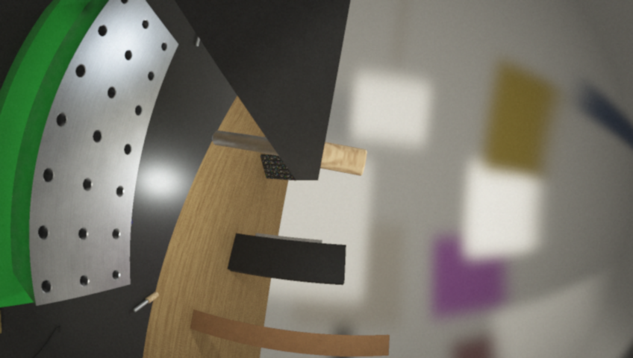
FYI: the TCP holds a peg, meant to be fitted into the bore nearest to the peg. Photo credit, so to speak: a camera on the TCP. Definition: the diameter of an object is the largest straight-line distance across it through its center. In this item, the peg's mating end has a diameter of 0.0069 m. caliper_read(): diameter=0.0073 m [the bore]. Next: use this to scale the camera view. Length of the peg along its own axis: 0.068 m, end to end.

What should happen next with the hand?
Tilt the peg's tail end 6 degrees up in the image and 4 degrees away from the camera, pivoting on its leading end. Shift the peg 1.7 mm up in the image and 6.5 mm towards the camera. Then slide it straight in.
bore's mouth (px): [97, 136]
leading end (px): [214, 137]
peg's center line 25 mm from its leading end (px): [263, 144]
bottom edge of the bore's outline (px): [97, 142]
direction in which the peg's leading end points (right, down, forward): [-0.98, -0.19, 0.10]
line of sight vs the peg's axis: 58 degrees
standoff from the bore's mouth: 89.5 mm
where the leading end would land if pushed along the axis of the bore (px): [104, 138]
